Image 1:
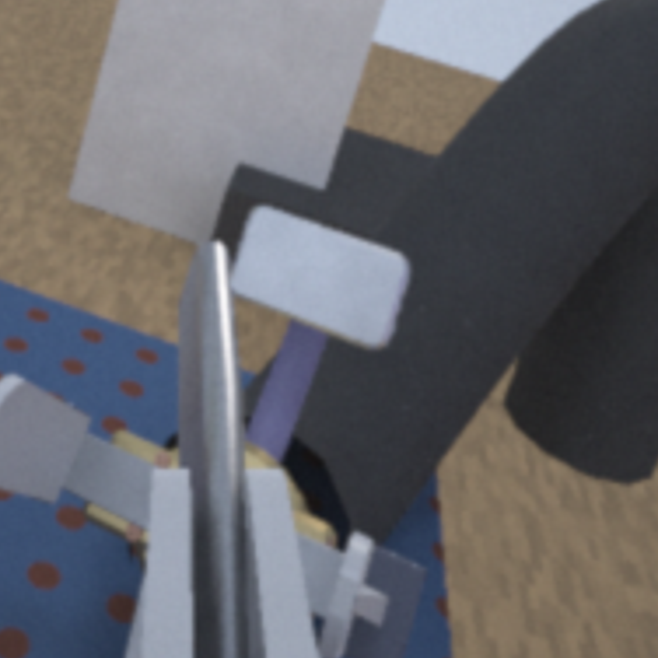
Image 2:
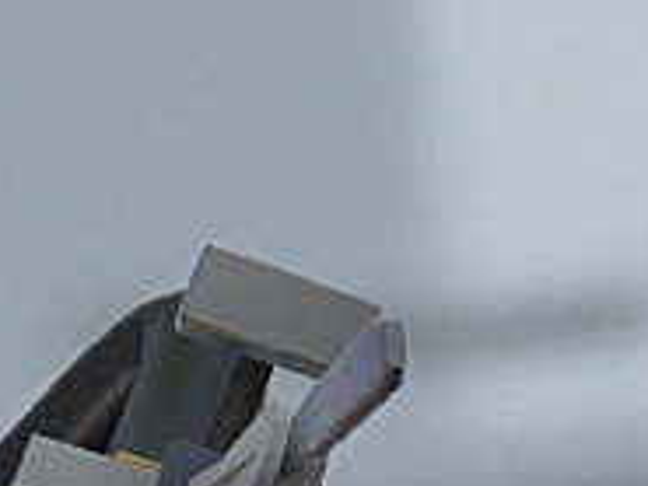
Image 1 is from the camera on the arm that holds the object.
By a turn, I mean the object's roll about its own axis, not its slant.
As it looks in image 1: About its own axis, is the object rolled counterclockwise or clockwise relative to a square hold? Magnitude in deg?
clockwise, 14.9°
